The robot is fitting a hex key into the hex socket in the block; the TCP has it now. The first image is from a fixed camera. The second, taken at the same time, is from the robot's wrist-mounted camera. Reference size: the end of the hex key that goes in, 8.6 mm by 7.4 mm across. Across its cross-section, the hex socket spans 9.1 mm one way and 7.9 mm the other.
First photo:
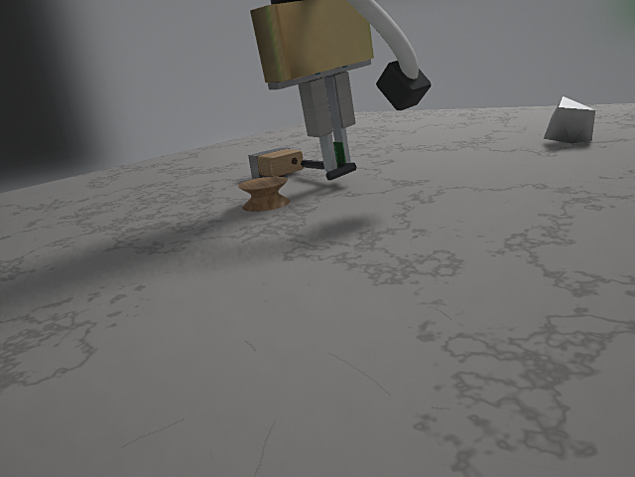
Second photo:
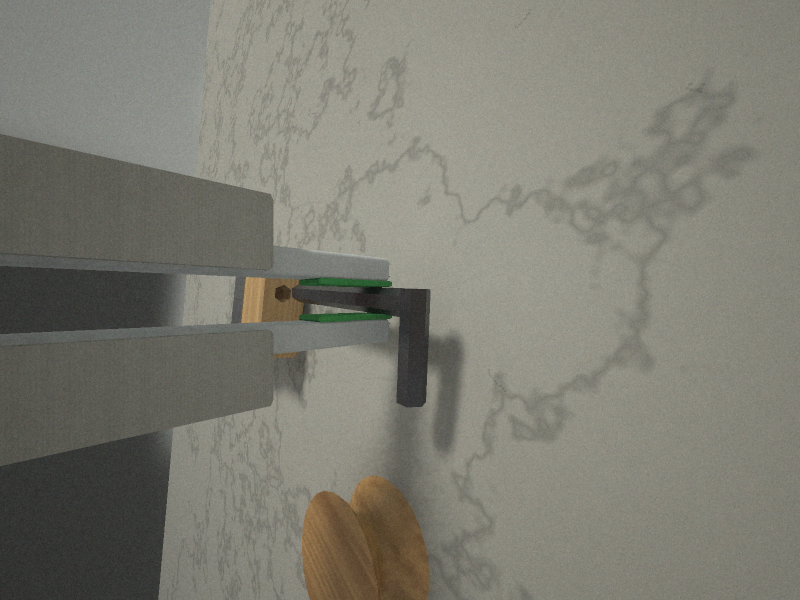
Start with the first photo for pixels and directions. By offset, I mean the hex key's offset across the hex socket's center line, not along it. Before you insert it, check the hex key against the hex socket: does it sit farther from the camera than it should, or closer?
Farther
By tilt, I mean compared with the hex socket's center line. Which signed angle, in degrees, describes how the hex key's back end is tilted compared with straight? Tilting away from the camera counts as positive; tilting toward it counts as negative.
-3°
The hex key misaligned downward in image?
Yes
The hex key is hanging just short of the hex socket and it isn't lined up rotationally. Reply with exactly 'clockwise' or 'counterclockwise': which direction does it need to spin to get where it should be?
clockwise
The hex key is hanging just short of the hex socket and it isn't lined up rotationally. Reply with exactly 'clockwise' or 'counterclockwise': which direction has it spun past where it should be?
counterclockwise
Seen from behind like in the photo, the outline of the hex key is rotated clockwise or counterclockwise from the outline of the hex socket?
counterclockwise
